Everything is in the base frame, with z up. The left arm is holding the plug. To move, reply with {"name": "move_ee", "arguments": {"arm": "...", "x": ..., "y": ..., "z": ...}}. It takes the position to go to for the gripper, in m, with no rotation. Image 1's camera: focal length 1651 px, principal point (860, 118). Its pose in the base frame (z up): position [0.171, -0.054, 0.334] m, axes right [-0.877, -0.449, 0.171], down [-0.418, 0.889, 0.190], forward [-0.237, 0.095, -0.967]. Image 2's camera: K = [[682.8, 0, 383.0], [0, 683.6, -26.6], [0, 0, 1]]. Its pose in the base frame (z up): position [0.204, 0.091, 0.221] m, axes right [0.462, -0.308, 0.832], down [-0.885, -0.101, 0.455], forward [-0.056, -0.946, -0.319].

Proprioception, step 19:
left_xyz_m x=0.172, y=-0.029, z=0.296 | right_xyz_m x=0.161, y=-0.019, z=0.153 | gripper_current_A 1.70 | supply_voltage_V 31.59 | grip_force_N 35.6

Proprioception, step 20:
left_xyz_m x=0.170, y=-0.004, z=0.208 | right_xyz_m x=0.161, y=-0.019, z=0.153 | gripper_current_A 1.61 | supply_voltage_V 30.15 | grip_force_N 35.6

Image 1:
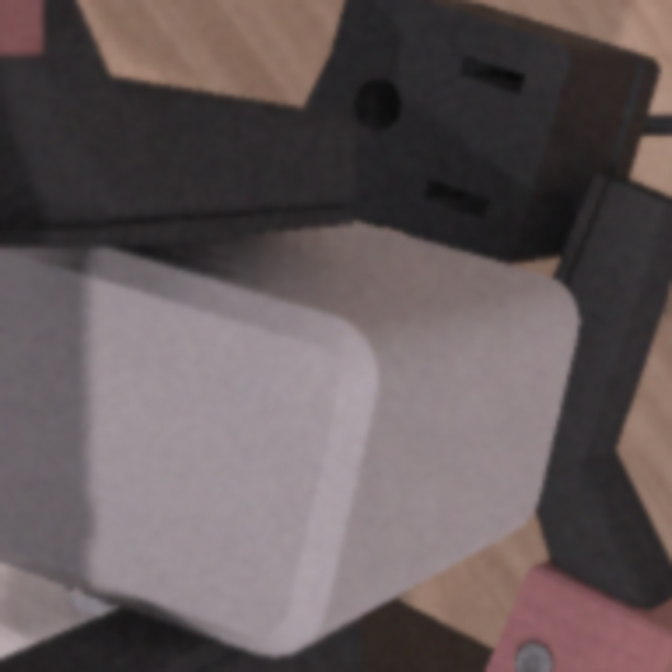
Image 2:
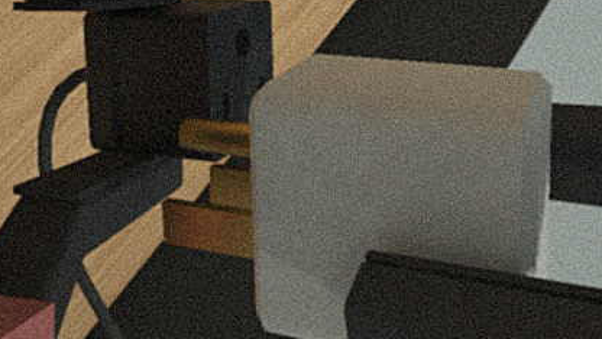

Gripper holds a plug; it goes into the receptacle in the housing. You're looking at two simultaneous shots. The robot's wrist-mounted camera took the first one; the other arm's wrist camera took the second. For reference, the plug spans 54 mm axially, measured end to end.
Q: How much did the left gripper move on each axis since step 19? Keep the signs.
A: x=-0.002, y=0.025, z=-0.088
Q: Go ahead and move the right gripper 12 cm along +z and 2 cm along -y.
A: {"name": "move_ee", "arguments": {"arm": "right", "x": 0.161, "y": -0.039, "z": 0.273}}
